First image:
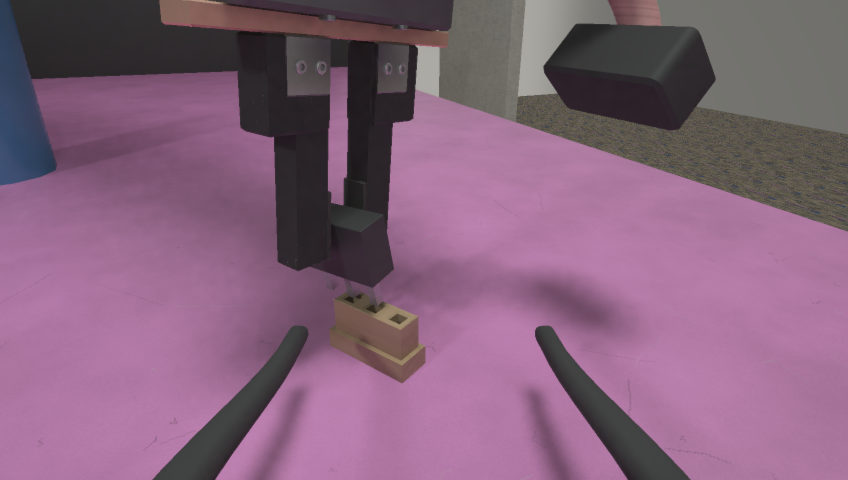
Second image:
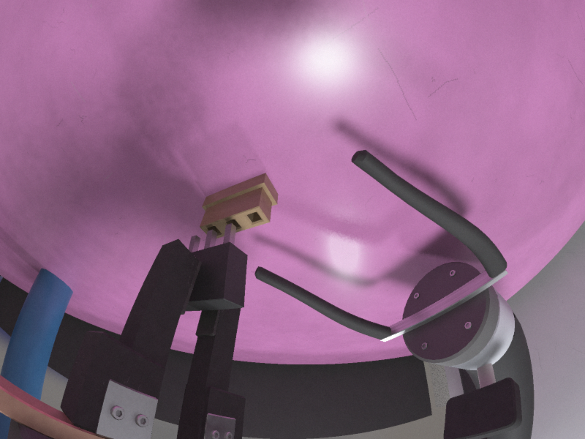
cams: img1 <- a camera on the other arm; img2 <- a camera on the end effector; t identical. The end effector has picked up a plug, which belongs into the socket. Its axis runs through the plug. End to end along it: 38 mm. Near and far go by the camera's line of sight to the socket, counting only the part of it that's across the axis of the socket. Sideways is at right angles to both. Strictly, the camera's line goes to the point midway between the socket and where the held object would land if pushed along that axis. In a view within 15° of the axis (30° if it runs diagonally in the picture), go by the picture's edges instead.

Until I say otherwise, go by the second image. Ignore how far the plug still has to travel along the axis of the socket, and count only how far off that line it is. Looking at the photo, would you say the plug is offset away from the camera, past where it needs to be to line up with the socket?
Yes
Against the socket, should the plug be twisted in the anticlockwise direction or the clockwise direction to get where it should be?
clockwise
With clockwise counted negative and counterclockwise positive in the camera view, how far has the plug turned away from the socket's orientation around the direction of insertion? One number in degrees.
+2°
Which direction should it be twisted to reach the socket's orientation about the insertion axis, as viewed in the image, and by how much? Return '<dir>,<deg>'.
clockwise,2
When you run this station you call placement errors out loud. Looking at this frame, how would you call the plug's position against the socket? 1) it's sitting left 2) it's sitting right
1
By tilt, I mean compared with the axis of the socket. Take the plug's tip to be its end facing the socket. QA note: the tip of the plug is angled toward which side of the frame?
Left
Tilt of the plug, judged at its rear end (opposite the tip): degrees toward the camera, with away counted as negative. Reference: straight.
-8°
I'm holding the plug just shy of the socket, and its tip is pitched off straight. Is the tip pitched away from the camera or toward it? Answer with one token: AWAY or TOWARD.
TOWARD
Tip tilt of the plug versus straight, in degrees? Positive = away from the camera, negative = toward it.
-8°
